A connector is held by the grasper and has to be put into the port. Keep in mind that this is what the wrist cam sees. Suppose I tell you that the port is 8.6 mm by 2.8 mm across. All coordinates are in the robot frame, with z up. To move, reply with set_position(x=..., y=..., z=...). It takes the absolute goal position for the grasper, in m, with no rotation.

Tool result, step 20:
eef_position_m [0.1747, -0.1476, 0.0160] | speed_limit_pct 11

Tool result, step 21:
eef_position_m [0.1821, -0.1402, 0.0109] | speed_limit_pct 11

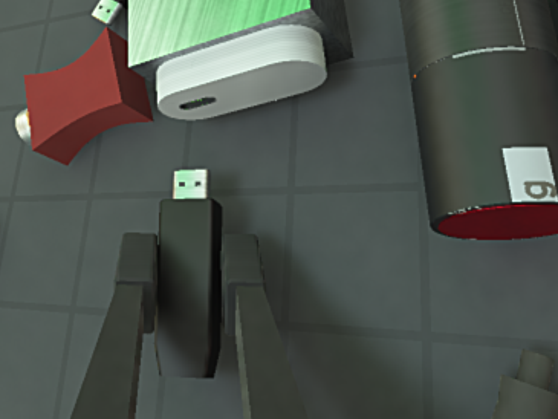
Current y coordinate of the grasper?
-0.1402 m
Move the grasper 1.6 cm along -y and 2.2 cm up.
set_position(x=0.1821, y=-0.1562, z=0.0329)
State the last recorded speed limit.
11%
